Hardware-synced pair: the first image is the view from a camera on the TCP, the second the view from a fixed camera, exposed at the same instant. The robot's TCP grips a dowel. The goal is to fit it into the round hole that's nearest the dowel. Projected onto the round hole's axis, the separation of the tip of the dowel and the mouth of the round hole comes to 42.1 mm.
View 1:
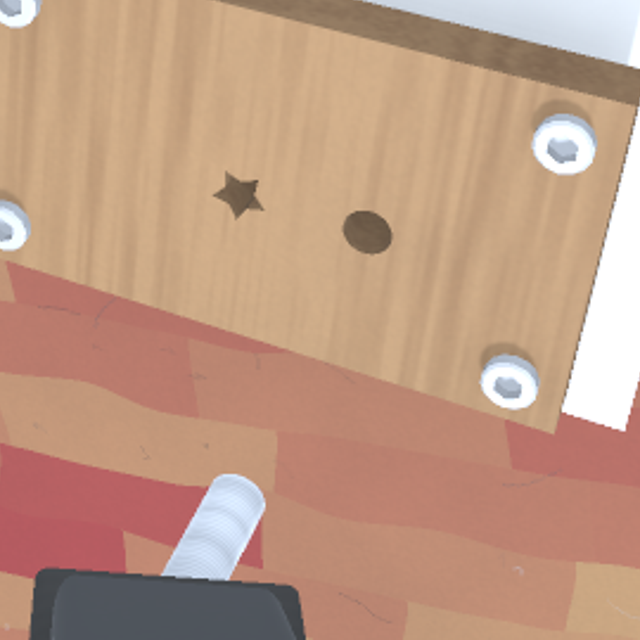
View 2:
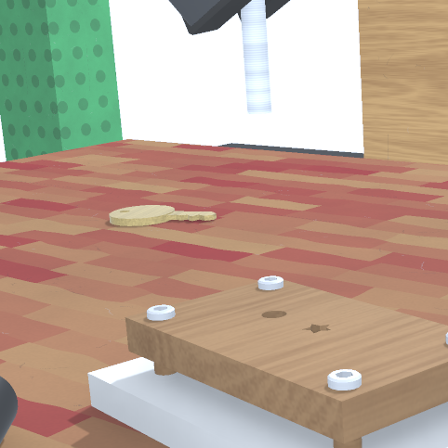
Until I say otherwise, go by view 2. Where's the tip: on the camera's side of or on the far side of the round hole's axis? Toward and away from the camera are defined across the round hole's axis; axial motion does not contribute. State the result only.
far side

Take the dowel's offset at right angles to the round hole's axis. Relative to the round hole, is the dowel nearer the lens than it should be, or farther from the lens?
Farther
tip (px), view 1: (237, 497)
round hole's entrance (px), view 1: (367, 232)
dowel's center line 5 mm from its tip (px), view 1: (217, 536)
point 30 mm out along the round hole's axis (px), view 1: (274, 404)
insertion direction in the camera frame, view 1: [0.41, -0.44, 0.80]
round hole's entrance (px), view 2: (274, 314)
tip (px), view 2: (259, 112)
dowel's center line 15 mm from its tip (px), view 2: (254, 35)
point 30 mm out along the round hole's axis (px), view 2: (264, 173)
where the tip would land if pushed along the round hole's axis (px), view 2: (272, 313)
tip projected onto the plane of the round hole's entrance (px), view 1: (375, 237)
